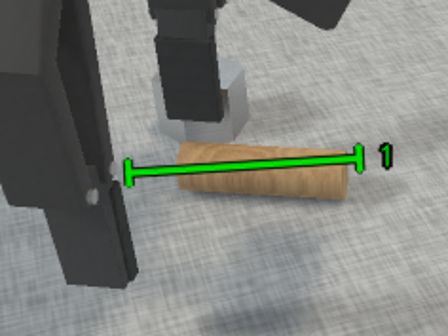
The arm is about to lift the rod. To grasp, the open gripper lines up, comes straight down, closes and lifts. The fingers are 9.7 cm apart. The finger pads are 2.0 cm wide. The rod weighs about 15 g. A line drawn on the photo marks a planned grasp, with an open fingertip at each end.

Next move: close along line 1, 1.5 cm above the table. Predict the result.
It's held firmly, and lifts cleanly.
